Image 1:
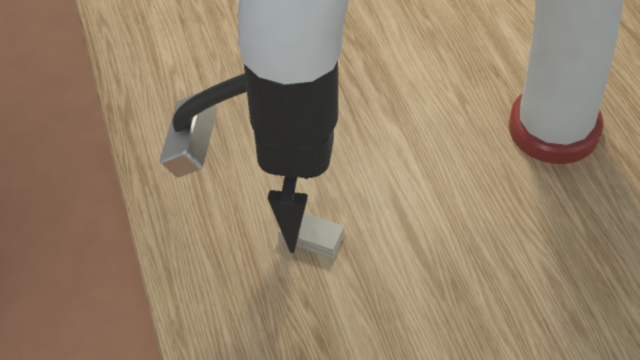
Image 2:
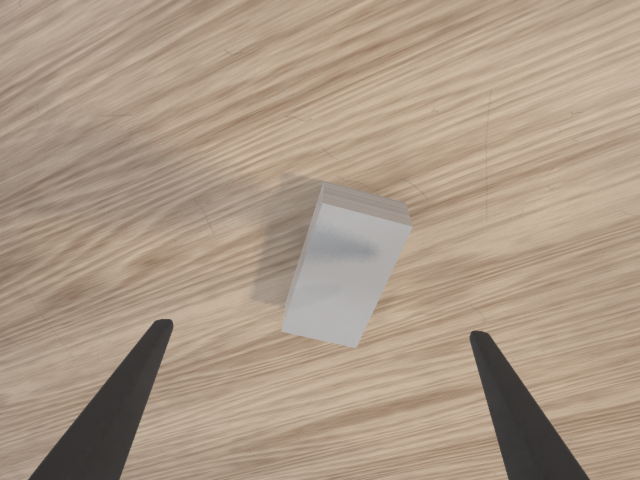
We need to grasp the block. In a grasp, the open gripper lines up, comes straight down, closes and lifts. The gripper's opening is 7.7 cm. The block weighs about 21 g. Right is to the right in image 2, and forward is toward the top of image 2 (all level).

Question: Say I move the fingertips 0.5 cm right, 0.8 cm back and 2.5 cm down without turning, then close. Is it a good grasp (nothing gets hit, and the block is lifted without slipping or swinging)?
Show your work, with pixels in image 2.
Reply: Open fingertips: [216, 288] and [459, 297]
Their height above the table: 2.1 cm
Way in: clear.
Between the pads: nothing. They close 0.5 cm short of it.
Answer: No
